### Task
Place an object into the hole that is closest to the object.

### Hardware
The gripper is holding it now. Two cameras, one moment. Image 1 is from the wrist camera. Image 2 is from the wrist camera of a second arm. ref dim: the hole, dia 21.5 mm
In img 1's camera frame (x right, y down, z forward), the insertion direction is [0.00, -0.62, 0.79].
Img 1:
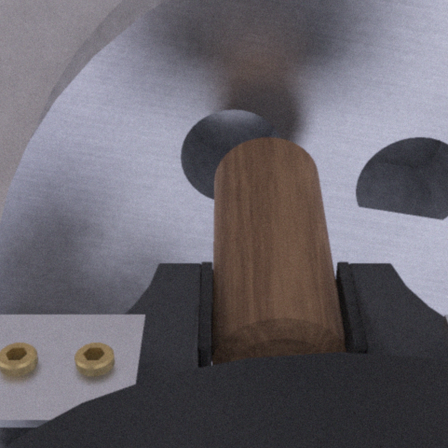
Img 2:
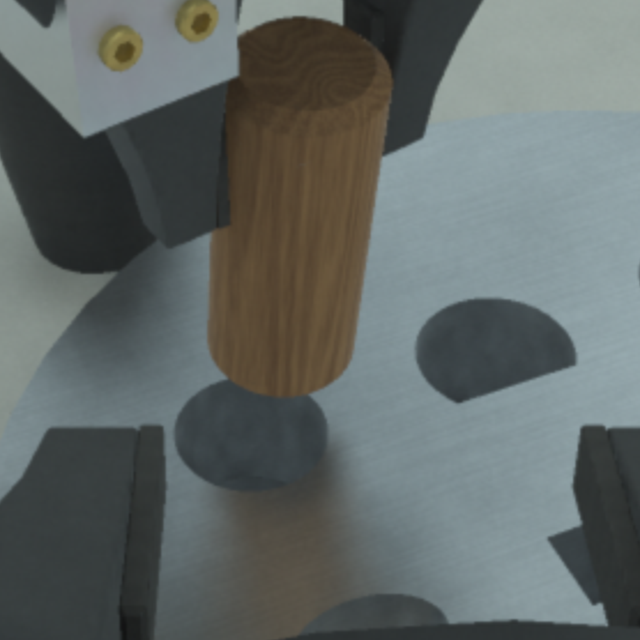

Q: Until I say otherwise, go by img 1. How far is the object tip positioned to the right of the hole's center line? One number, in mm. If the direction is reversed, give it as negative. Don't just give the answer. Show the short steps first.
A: Tip at [266, 176], hole at [233, 158]
Gap along the axis ≈ 10.9 mm
Pushed straight in, it lands at [263, 148]
Its miss has a component of 31.2 px to the right
Scale that way ≈ 4.9 px/mm
Offset = 31.2 / 4.9 = 6.4 mm
=> 6.4
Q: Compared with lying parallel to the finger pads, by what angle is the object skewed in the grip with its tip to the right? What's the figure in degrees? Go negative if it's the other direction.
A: 0
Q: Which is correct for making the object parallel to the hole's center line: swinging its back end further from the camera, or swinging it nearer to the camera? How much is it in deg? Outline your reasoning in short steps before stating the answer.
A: If it were straight, the object would be seen about 30° from end-on
It's seen about 36° from end-on
Its back end leans 36 - 30 = 6° further from the camera, so its tip points nearer to the camera
=> 6 deg nearer
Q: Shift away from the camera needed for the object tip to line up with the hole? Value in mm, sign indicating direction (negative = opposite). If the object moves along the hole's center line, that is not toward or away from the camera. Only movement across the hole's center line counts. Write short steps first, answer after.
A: Img 1: tip at [266, 176], hole at [233, 158]
Img 2: tip at [280, 349], hole at [251, 432]
Let g be the gap along the axis, d the offset away from img 1's camera, and s the offset to the right in img 1
s ≈ 6.4 mm
In img 1 it looks 3.4 mm out along the axis: 0.48 g + 0.88 d - 0.04 s = 3.4
In img 2 it looks 11.1 mm out along the axis: 0.67 g - 0.6 d + 0.44 s = 11.1
Solving: g = 10.8 mm, d = -1.7 mm
=> 1.7
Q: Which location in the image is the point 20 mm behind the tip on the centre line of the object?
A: [271, 244]
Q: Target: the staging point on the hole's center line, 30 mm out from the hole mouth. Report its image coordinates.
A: [234, 242]
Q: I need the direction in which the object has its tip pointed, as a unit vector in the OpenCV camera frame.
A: [0.00, -0.69, 0.72]
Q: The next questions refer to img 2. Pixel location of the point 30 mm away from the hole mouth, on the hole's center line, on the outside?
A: [248, 271]
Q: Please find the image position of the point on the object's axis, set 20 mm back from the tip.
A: [289, 245]
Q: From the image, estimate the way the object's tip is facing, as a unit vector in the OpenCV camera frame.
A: [-0.05, 0.59, 0.81]
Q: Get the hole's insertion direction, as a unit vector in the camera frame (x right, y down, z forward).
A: [0.00, 0.65, 0.76]
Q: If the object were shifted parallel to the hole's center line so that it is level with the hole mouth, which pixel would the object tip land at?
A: [279, 403]
